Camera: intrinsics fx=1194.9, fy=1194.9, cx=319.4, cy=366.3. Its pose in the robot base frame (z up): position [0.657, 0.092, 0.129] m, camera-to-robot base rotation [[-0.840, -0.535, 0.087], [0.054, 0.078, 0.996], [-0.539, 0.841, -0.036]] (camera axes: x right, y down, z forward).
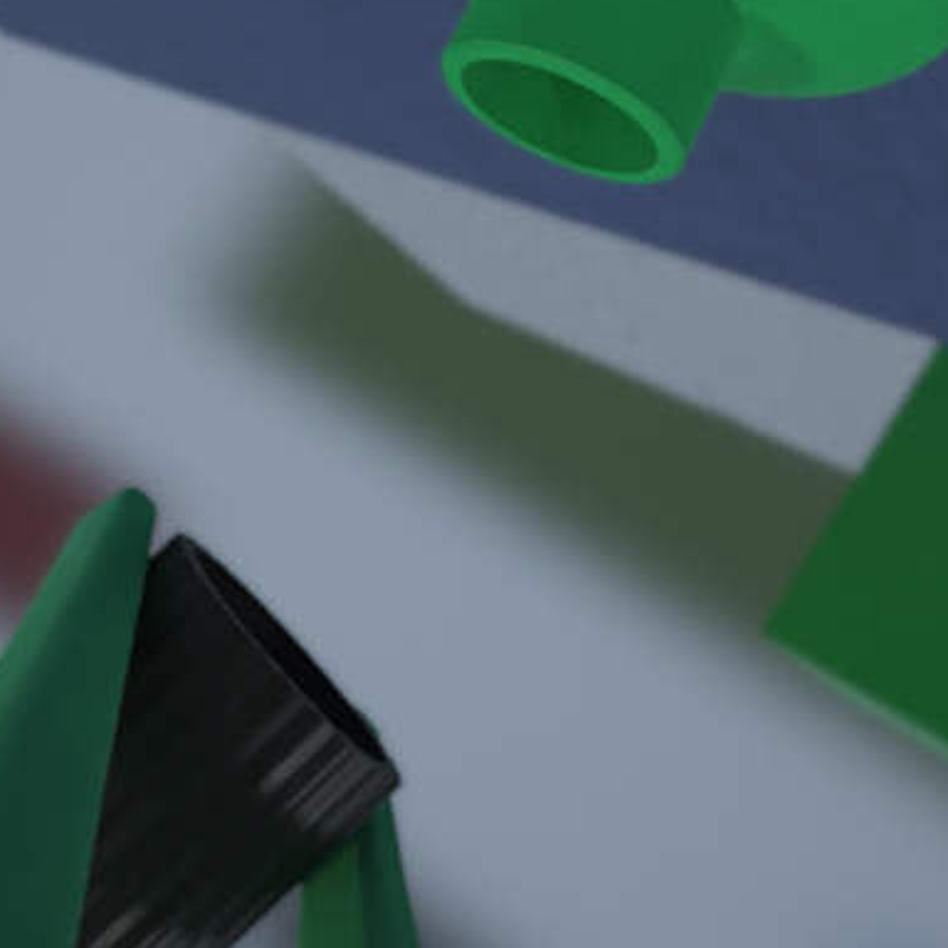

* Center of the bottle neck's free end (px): (557, 119)
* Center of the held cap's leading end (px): (289, 653)
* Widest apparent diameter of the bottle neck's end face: 252 px
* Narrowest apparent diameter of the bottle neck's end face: 90 px
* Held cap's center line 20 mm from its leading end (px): (107, 825)
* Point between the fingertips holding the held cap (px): (237, 624)
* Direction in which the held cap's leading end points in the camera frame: [0.73, -0.68, 0.07]
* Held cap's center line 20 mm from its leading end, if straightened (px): (176, 879)
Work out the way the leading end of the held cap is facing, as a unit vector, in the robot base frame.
[-0.25, 0.06, -0.97]
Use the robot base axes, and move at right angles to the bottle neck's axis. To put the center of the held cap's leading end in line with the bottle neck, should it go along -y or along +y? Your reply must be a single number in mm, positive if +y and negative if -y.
-0.1
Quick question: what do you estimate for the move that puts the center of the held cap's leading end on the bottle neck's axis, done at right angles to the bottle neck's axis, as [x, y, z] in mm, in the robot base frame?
[0.0, -0.1, 0.0]
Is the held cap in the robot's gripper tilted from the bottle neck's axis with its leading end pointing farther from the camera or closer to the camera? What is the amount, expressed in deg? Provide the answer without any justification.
Farther, 1 degree
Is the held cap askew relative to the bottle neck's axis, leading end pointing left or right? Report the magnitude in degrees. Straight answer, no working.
Right, 20 degrees
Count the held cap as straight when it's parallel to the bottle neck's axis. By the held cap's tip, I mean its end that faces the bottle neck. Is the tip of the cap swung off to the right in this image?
Yes.
